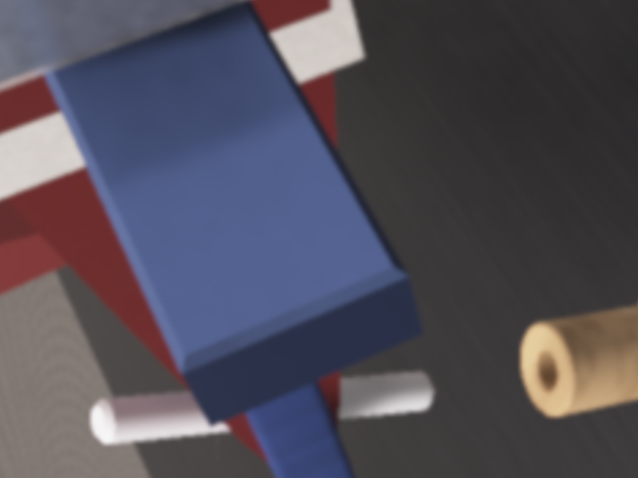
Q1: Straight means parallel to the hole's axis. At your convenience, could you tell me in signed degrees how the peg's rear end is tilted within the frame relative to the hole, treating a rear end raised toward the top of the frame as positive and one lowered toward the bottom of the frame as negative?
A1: +4°

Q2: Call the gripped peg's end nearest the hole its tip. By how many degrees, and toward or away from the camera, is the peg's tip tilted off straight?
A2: 8 degrees, away from the camera.

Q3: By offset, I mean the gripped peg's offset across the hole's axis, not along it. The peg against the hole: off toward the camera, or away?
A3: toward the camera

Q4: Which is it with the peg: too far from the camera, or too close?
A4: Too close to the camera, 1.6 mm.
